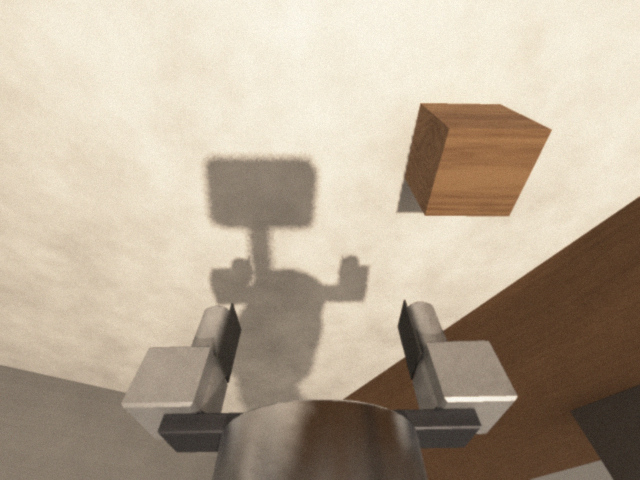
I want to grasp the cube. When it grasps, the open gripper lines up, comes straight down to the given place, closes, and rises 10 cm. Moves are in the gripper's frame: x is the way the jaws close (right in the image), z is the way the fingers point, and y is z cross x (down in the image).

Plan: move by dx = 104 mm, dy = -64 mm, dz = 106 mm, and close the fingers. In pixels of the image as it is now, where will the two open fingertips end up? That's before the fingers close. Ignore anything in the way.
(417, 113) and (541, 110)

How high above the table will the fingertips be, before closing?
39 mm

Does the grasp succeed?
Yes

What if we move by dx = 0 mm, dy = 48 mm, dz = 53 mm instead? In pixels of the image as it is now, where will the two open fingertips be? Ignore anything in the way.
(266, 298) and (374, 296)

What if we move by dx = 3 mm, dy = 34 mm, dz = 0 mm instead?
(254, 354) and (396, 351)

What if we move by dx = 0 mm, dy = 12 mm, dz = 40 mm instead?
(255, 276) and (382, 273)

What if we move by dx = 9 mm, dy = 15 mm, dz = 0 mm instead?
(260, 333) and (413, 330)
